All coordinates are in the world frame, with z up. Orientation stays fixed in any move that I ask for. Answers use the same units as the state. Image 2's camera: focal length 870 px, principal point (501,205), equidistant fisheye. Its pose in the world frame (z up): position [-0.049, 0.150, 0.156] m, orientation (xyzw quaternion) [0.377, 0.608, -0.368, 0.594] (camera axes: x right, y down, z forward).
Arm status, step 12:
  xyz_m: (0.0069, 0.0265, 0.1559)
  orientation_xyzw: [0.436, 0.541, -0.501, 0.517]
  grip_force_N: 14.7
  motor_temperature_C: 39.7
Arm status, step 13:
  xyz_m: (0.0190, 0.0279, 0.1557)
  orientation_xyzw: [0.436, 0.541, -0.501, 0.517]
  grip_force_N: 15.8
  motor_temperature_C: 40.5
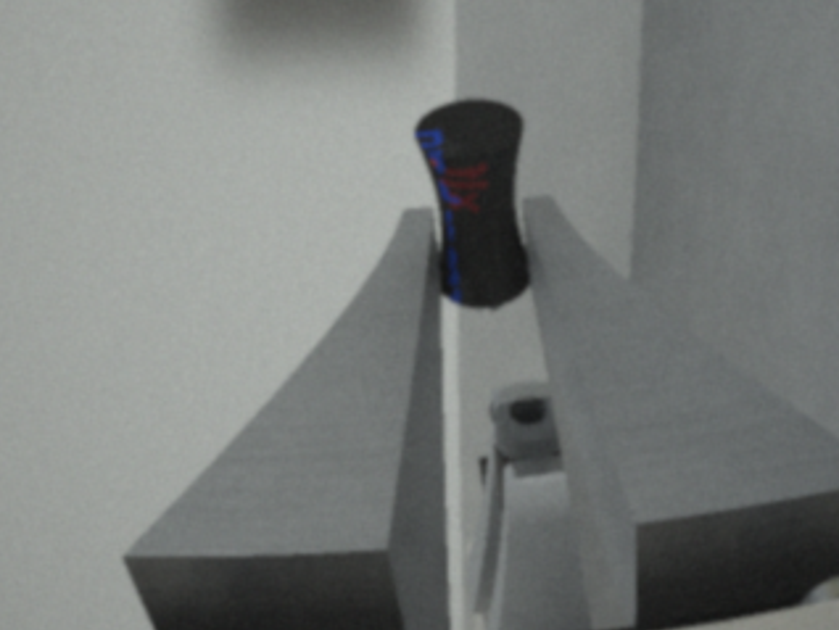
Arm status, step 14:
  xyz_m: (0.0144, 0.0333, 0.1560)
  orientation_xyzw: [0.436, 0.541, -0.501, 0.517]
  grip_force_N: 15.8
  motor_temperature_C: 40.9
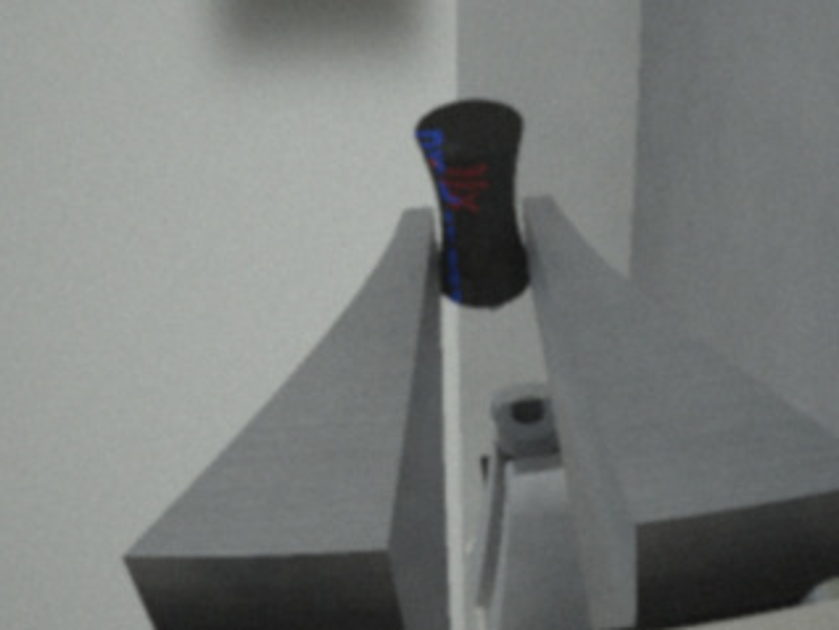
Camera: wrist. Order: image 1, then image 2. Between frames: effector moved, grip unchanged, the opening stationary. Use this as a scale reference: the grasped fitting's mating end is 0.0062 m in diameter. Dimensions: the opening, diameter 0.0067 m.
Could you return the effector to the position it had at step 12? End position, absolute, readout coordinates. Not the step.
(0.0069, 0.0265, 0.1559)
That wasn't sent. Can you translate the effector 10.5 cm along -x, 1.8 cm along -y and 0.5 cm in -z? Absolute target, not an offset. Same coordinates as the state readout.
(-0.0906, 0.0153, 0.1510)
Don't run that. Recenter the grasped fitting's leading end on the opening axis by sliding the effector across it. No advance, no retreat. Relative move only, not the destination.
(-0.0006, -0.0008, -0.0053)
